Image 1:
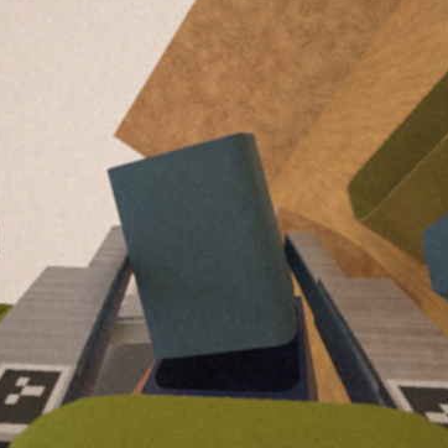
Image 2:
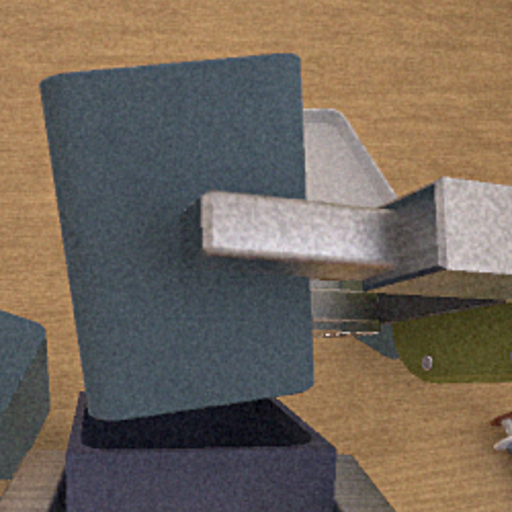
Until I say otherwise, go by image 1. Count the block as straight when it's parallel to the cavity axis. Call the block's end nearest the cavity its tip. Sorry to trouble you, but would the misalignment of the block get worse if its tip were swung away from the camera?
No
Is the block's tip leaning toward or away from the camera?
It's leaning toward the camera.
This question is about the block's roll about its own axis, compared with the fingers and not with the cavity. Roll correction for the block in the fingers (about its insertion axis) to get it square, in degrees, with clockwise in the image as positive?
-14°
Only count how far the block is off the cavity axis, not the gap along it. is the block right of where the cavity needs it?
yes
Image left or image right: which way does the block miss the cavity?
Image right
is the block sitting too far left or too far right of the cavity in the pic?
too far right
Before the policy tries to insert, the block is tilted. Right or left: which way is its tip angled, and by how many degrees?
Right, 3 degrees
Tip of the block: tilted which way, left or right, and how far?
3° to the right
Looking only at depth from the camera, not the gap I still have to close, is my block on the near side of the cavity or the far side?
It's on the near side.
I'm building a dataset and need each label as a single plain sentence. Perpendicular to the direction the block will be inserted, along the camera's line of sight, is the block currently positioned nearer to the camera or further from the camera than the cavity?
It is positioned nearer to the camera.
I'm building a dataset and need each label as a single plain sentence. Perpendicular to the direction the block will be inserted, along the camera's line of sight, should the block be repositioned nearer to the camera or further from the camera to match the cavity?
It should be repositioned further from the camera.
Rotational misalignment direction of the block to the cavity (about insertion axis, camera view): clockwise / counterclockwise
counterclockwise
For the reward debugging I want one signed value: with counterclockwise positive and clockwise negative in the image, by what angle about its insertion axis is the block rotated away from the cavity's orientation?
2°
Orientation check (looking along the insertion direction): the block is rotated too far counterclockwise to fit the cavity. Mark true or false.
True
